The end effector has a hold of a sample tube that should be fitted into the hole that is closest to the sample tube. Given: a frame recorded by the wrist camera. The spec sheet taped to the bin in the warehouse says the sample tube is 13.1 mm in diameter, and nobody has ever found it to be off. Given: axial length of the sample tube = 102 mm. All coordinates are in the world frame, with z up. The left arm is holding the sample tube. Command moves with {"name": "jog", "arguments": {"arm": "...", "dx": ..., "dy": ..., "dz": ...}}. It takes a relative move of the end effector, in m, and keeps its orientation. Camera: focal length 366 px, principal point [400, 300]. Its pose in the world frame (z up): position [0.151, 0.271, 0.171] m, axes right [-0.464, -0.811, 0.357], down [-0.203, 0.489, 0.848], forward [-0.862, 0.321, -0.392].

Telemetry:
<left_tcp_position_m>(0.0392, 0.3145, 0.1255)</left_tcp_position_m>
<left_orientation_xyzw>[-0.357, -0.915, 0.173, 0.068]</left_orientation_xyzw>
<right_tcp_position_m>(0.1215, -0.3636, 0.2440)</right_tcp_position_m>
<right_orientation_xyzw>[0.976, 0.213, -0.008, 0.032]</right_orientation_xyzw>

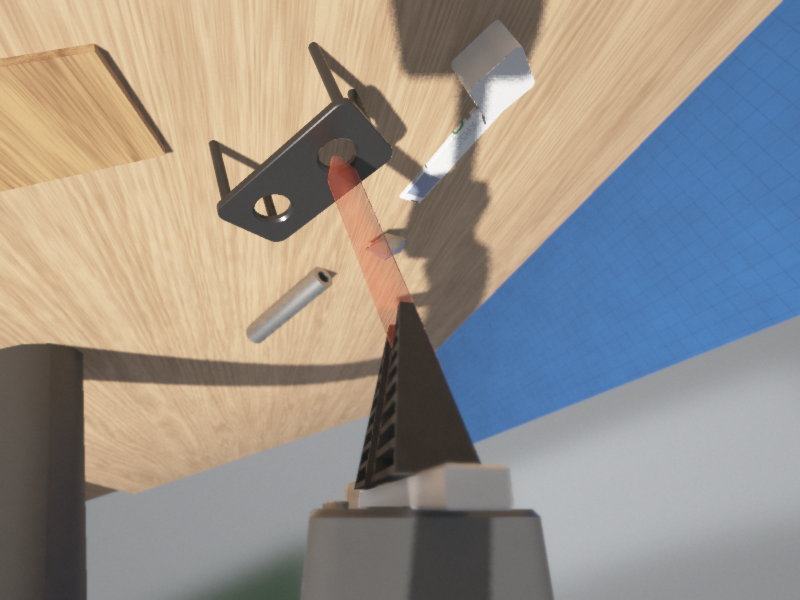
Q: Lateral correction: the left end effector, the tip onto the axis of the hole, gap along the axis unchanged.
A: {"name": "jog", "arguments": {"arm": "left", "dx": -0.0007, "dy": -0.0016, "dz": 0.0000}}

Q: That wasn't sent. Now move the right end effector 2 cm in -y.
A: {"name": "jog", "arguments": {"arm": "right", "dx": 0.0000, "dy": -0.0200, "dz": 0.0000}}
